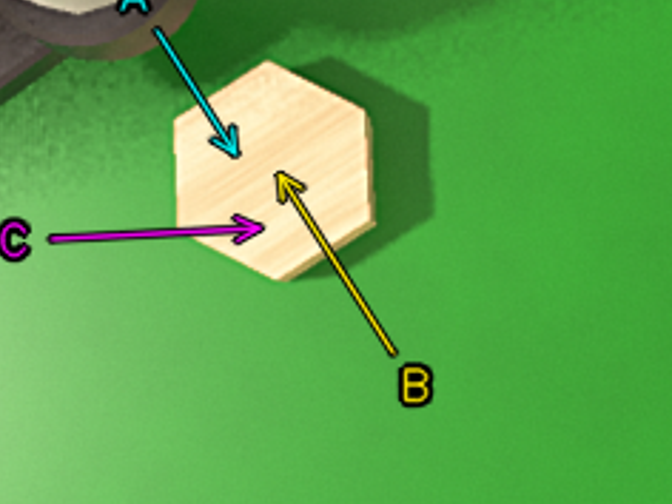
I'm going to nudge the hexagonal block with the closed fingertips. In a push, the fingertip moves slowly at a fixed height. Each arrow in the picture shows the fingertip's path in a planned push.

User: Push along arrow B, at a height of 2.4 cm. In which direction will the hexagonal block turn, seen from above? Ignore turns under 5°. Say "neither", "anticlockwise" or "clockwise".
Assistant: neither
